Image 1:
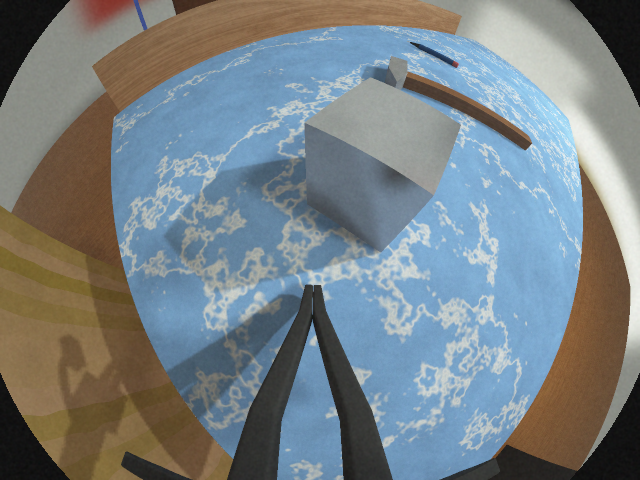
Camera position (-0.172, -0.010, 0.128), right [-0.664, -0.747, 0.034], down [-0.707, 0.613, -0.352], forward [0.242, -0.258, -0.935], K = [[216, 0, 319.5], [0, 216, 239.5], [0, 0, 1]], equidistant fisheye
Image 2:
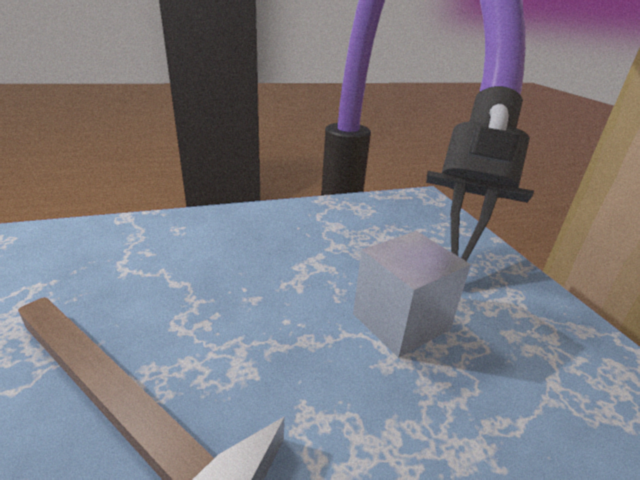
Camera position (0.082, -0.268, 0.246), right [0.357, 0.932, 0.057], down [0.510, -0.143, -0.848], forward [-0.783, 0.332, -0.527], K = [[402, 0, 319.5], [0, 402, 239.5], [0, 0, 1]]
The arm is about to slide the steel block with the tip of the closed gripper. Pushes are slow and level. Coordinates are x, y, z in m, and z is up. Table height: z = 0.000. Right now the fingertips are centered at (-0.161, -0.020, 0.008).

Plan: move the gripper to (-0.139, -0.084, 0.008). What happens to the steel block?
It slides along with almost no turn.

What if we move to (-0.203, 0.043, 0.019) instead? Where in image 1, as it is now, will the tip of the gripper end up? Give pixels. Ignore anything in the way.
(276, 422)

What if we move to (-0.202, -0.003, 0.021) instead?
(343, 370)

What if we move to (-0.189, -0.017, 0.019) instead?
(346, 332)
